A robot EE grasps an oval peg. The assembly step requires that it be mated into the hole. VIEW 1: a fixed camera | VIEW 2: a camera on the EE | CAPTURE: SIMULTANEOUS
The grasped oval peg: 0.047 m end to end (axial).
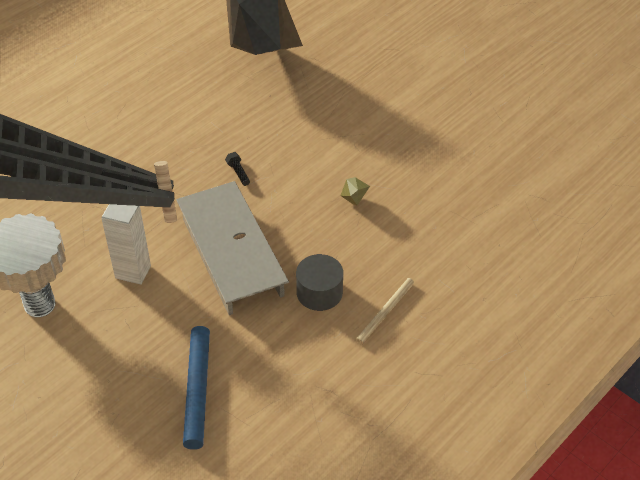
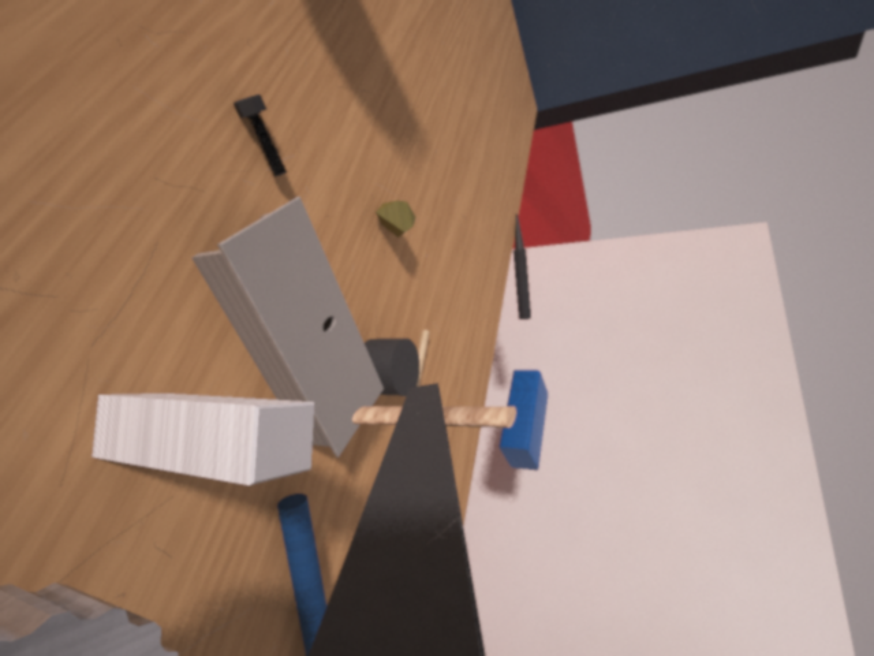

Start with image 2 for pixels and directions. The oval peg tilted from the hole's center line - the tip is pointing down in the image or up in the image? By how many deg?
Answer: 3° down
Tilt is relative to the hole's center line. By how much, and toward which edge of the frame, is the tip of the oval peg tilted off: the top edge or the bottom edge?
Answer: 3° toward the bottom edge
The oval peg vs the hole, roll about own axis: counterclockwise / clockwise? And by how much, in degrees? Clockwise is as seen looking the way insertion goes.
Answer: 16° clockwise
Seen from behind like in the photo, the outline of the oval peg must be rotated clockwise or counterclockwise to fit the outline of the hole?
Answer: counterclockwise
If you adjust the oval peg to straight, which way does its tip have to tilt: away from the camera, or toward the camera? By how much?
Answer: Toward the camera, 3 degrees
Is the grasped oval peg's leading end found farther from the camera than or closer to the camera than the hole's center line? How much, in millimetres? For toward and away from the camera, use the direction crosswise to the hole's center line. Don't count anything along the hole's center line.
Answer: 31.8 mm closer
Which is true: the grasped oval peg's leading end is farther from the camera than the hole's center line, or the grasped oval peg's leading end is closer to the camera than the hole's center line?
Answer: closer
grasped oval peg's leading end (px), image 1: (171, 220)
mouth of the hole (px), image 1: (239, 235)
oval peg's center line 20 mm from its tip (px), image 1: (166, 196)
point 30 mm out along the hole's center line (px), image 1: (237, 204)
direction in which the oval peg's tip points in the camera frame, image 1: [0.03, 0.69, 0.72]
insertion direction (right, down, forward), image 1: [0.00, 0.65, 0.76]
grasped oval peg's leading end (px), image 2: (360, 415)
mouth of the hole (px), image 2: (329, 324)
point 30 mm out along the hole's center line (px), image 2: (392, 321)
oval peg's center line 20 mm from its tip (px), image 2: (418, 415)
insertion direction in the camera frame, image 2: [-0.90, 0.03, 0.44]
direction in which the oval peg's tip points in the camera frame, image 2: [-0.87, 0.08, 0.48]
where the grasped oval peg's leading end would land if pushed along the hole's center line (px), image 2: (264, 408)
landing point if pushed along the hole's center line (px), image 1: (177, 261)
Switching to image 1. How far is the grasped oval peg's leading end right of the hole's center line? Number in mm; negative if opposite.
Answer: -41.5
